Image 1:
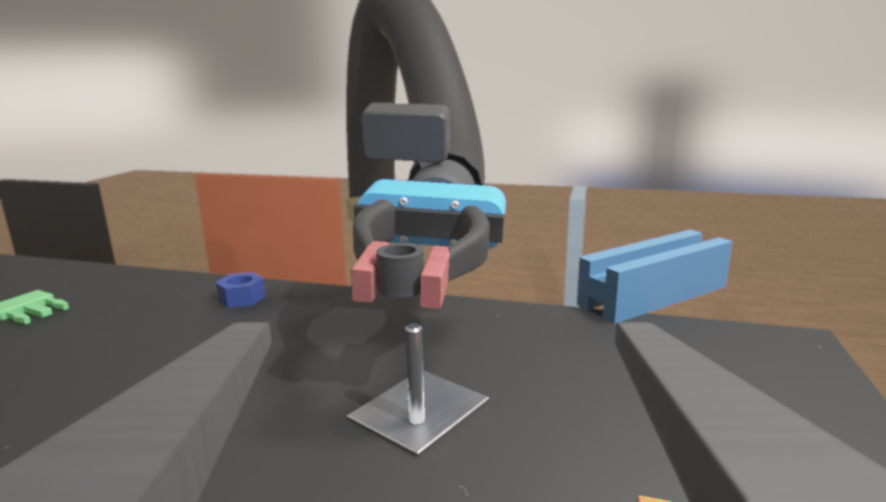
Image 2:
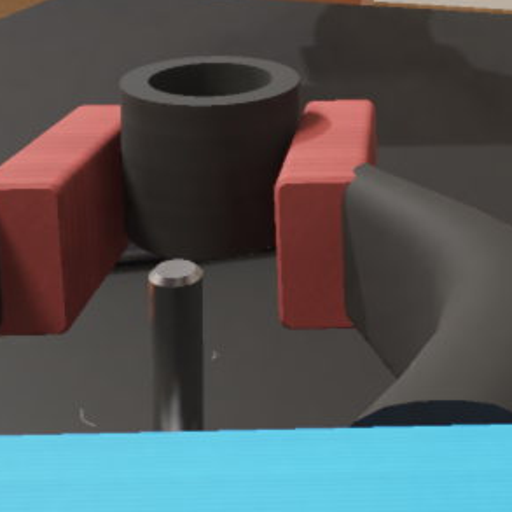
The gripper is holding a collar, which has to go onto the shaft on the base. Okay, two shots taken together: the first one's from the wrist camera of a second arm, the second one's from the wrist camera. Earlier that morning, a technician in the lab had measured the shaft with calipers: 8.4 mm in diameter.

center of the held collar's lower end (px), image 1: (401, 289)
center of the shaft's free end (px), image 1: (413, 326)
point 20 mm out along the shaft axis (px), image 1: (412, 289)
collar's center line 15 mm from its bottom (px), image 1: (400, 261)
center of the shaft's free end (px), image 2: (175, 268)
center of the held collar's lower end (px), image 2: (213, 222)
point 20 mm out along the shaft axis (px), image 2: (174, 149)
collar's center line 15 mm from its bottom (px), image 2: (211, 122)
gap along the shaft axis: 14.3 mm
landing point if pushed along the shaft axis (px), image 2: (213, 314)
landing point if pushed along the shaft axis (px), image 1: (402, 314)
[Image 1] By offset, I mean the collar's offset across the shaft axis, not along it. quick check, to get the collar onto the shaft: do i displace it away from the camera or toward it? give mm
toward the camera, 15.3 mm
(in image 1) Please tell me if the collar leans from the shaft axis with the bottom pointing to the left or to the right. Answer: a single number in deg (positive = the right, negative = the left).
-1
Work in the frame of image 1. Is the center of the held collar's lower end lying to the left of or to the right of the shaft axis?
left
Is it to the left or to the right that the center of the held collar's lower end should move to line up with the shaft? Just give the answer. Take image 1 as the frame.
right
